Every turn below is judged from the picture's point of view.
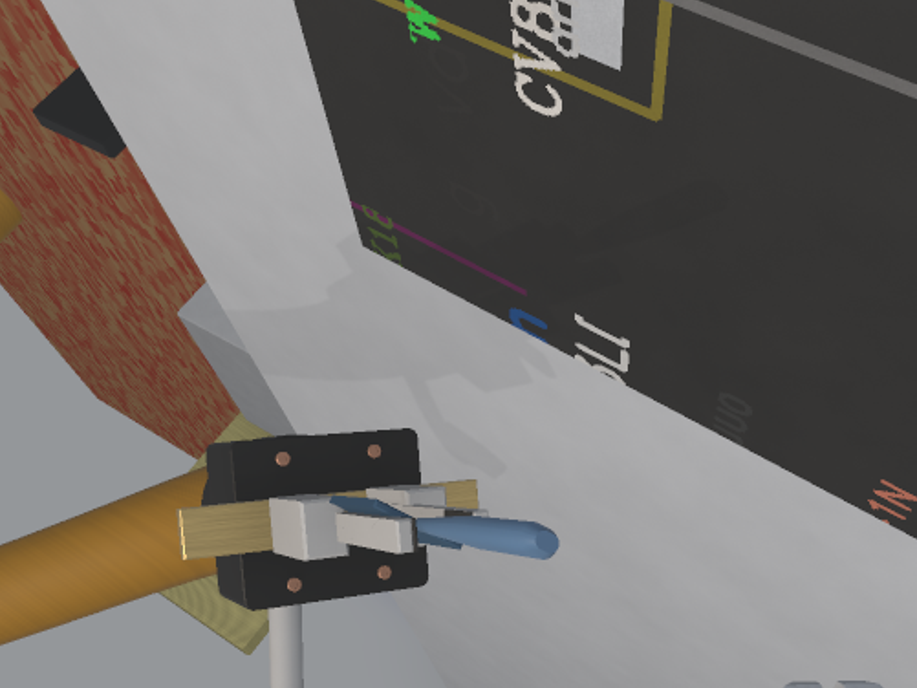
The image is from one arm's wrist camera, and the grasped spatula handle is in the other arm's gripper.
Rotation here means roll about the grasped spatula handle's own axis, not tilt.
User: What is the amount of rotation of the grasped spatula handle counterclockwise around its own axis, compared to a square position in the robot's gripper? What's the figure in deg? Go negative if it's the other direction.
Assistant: -30
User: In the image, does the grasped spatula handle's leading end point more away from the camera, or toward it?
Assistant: Toward
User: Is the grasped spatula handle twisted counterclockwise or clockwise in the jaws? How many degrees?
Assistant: Clockwise, 30°
